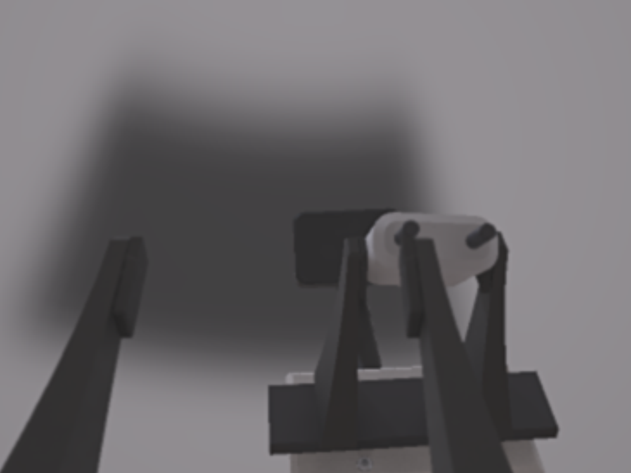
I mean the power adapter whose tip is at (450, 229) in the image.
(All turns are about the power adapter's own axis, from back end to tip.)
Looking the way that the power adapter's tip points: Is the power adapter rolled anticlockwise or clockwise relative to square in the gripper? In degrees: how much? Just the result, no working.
5° anticlockwise
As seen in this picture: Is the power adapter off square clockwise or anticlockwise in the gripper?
Clockwise
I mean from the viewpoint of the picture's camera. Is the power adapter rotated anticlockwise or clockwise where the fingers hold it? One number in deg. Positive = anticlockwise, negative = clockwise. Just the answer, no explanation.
-5
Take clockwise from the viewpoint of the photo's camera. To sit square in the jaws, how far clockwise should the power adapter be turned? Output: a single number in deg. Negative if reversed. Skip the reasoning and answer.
-5
